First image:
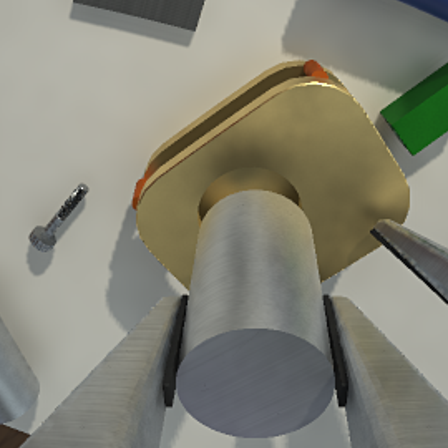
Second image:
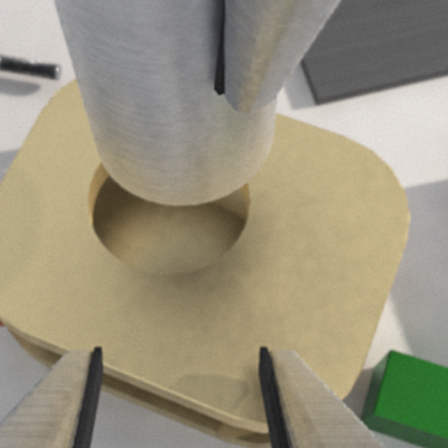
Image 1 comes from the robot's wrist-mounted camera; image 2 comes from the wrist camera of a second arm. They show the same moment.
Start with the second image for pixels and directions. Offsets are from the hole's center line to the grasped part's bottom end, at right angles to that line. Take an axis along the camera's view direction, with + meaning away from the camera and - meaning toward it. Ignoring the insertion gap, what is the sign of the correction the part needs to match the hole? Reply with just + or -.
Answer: -
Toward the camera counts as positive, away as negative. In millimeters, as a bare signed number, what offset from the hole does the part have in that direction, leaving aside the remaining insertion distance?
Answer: -2.1
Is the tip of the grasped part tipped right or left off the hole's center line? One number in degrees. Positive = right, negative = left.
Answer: 3
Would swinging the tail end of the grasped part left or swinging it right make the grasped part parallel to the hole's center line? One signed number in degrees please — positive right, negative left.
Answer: 3
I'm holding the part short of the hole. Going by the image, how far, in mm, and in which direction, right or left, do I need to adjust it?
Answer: 3.2 mm, left
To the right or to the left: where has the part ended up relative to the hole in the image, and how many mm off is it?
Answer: To the right, 3.2 mm
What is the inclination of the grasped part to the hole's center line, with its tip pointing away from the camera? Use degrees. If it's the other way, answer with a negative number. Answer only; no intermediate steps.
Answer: -4
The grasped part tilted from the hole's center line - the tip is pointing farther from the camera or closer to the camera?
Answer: Closer
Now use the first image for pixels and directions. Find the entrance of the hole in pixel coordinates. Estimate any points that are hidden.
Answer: (250, 215)
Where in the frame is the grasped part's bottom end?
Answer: (255, 241)
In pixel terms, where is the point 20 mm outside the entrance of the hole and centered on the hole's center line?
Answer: (255, 251)
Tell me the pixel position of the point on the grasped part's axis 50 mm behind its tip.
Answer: (255, 380)
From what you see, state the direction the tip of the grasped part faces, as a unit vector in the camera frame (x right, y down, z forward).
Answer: [0.00, -0.54, 0.84]
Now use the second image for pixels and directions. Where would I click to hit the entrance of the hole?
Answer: (168, 198)
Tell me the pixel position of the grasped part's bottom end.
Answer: (184, 127)
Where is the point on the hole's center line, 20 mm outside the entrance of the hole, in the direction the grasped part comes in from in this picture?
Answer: (165, 142)
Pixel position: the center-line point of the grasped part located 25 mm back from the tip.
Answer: (172, 14)
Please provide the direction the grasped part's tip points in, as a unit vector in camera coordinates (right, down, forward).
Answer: [0.06, 0.40, 0.91]
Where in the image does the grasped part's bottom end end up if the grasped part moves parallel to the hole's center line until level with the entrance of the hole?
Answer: (185, 188)
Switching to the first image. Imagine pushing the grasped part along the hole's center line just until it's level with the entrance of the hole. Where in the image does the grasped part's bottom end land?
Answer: (249, 204)
